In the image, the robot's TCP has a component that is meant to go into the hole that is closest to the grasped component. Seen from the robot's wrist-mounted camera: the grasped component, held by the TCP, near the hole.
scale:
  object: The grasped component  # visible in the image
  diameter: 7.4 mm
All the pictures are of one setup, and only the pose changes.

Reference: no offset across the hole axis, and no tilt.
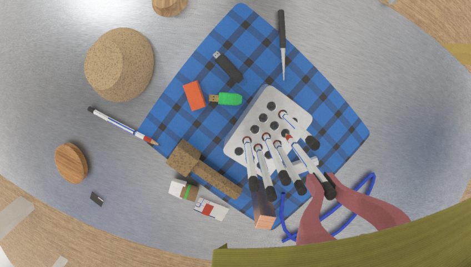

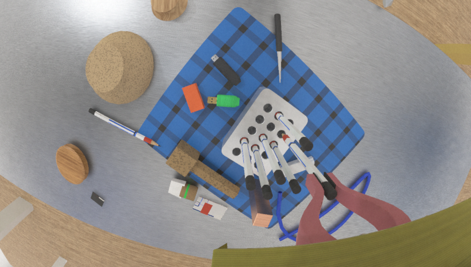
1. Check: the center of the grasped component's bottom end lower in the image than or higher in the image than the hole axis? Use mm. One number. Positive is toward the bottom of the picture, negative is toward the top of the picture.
-3.5

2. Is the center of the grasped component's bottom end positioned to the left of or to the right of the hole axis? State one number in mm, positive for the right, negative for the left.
-1.4

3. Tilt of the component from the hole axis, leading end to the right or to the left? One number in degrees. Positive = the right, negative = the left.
-1.4

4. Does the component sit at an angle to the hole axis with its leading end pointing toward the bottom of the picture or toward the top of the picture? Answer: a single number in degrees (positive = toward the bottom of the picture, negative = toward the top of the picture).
0.0
